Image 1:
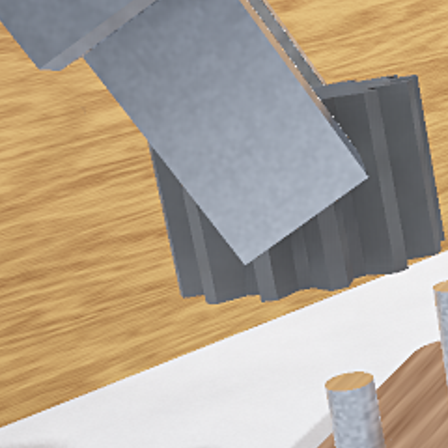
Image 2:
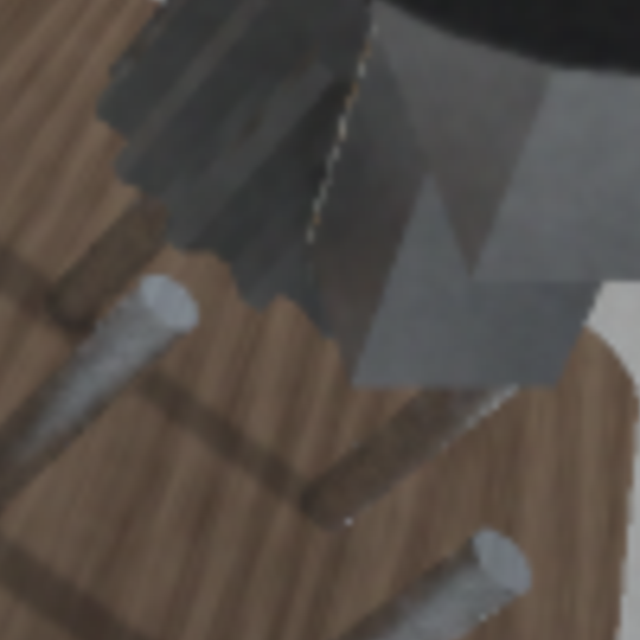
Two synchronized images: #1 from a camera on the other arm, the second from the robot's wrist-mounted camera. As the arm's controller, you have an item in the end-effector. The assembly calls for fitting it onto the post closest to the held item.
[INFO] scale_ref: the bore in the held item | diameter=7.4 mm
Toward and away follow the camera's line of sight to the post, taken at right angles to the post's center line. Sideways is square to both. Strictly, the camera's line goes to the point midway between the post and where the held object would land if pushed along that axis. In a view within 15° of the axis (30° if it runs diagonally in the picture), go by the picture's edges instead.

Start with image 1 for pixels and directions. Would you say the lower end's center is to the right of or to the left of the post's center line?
left

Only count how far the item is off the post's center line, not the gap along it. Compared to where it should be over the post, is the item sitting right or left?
left

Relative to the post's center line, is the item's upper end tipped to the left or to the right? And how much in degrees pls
0.8° left

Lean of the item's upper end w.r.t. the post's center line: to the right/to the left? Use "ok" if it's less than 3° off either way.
ok

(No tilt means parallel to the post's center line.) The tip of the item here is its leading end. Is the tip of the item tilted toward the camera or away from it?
toward

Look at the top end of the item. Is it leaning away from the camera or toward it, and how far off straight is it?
Away from the camera, 3.5 degrees
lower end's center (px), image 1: [313, 264]
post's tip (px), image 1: [349, 381]
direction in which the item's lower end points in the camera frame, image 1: [0.17, 0.97, 0.20]
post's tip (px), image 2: [169, 301]
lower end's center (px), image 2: [257, 190]
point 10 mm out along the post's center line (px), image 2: [239, 232]
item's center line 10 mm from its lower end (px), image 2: [332, 106]
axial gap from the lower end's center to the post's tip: 15 mm
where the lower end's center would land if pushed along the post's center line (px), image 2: [152, 295]
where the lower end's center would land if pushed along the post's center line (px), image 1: [334, 383]

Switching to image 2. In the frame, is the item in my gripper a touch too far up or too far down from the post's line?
up

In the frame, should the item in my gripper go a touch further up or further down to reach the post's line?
down
